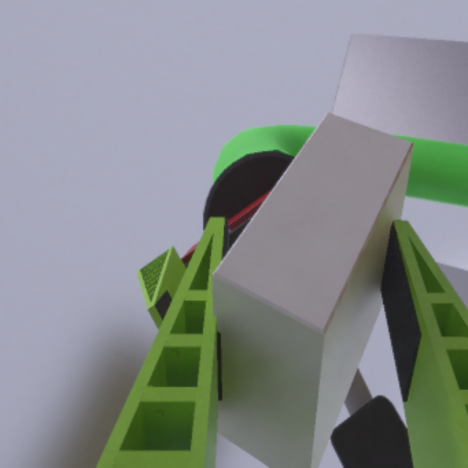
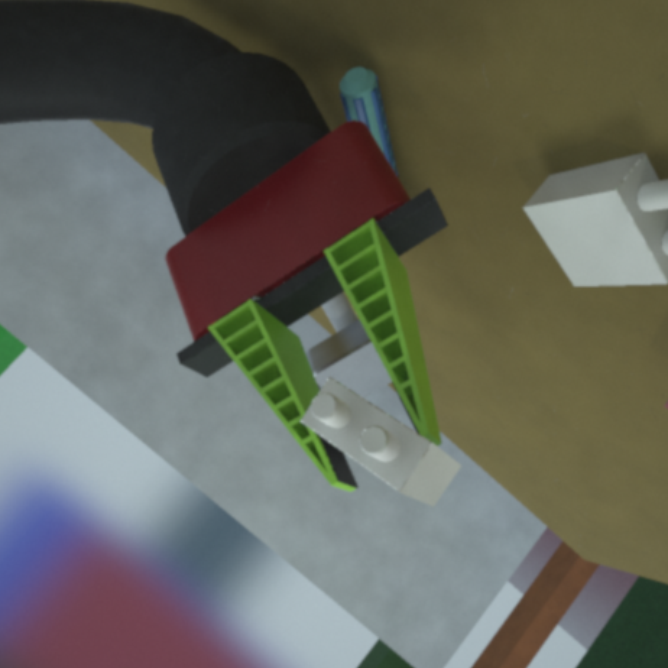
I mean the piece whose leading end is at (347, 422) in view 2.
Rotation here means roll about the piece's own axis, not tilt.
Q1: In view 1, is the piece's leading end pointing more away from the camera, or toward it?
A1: Away
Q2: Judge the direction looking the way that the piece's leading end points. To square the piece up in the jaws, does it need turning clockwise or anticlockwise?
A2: Anticlockwise
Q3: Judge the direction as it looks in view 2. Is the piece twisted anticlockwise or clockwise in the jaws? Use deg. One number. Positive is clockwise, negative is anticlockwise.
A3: -29
